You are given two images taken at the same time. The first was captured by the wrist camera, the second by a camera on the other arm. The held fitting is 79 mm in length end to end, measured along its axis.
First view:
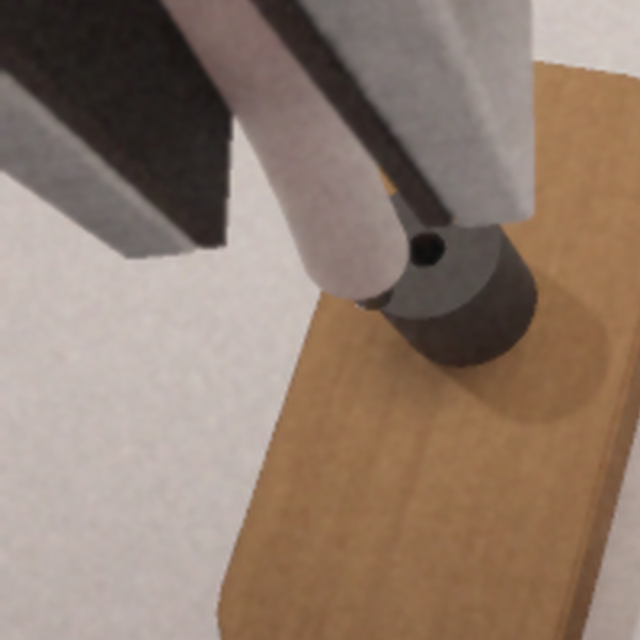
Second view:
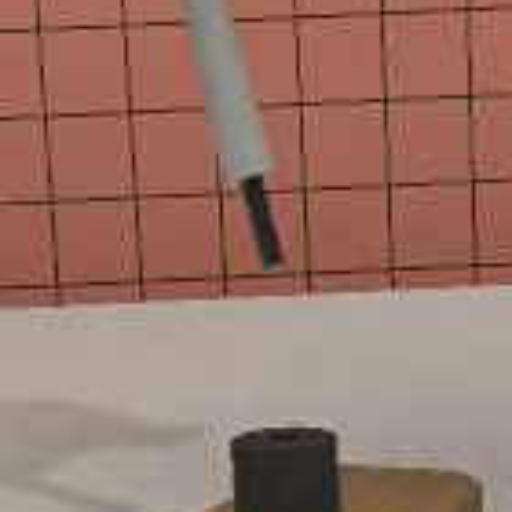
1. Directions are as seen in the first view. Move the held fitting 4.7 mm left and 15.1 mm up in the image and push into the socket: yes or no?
No. Swing the held fitting's back end 15 degrees left and 8 degrees up in the image, pivoting on its leading end. Then make that move, and push it straight in.
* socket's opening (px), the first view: (425, 249)
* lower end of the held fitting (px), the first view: (371, 291)
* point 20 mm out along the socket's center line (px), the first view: (361, 168)
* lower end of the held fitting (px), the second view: (273, 267)
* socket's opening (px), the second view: (284, 438)
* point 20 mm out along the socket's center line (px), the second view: (277, 307)
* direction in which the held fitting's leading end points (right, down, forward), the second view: [0.26, 0.97, -0.05]
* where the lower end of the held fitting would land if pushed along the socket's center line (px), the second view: (281, 417)
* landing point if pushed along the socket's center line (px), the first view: (451, 378)
